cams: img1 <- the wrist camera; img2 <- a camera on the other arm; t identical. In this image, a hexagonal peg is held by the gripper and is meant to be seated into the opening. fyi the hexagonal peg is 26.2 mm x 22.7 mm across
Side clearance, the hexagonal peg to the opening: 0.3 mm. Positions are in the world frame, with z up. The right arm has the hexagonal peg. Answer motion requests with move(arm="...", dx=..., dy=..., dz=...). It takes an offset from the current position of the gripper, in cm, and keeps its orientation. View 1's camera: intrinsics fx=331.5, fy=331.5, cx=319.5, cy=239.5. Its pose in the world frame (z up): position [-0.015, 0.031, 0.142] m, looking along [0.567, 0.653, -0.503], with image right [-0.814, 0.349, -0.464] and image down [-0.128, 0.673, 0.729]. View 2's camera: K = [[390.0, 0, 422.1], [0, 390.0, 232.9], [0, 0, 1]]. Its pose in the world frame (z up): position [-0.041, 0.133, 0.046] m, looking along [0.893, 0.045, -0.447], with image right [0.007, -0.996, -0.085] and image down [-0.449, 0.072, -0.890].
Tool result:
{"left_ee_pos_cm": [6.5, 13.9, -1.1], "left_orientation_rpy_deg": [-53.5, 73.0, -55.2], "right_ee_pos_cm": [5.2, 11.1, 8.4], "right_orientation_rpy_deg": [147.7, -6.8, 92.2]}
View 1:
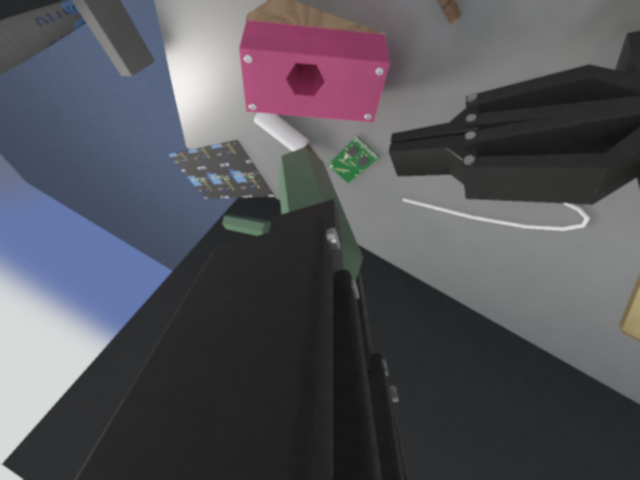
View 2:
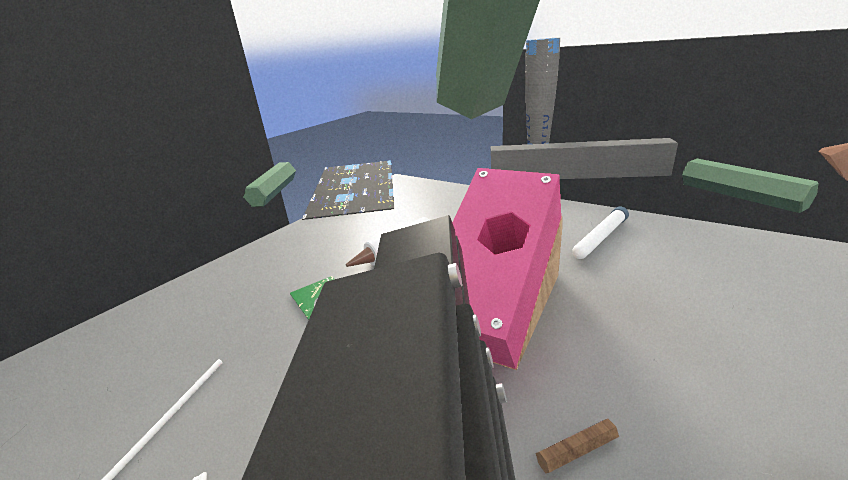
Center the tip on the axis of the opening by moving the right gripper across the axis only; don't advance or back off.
move(arm="right", dx=0.0, dy=0.0, dz=0.0)

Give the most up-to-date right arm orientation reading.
[147.7, -6.8, 92.2]

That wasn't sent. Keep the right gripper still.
move(arm="right", dx=0.0, dy=0.0, dz=0.0)
